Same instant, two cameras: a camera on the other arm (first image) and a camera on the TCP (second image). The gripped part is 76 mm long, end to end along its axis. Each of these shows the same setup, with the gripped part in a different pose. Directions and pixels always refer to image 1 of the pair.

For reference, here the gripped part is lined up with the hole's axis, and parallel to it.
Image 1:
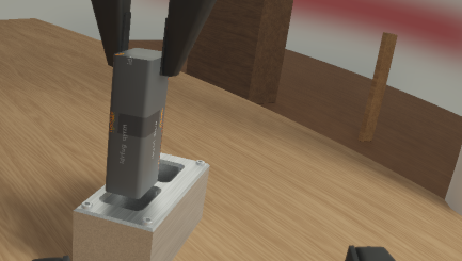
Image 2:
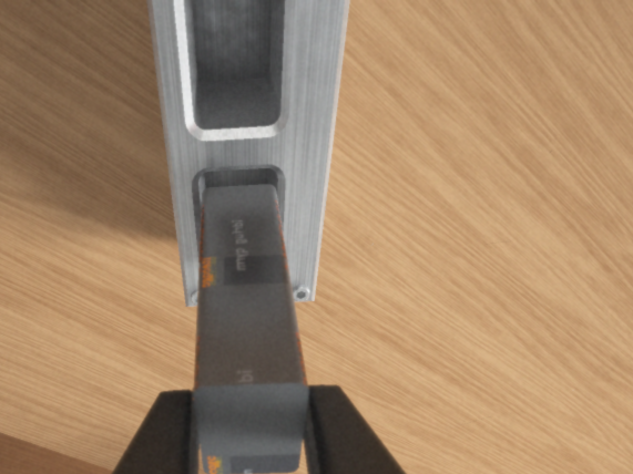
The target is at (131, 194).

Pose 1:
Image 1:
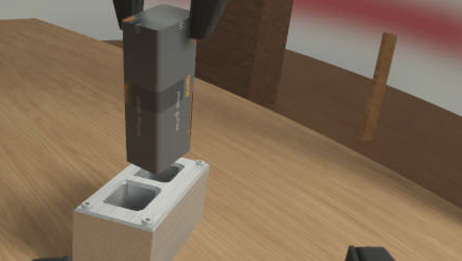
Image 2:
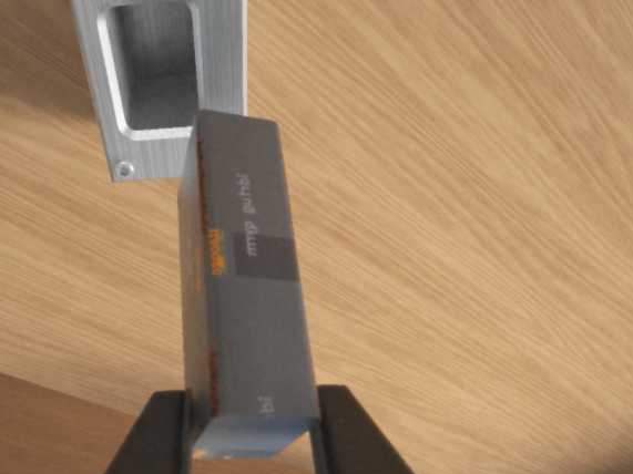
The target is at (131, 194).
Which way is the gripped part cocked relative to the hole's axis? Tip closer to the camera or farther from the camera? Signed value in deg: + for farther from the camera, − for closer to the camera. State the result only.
14
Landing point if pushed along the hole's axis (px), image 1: (153, 209)
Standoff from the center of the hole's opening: 32.0 mm
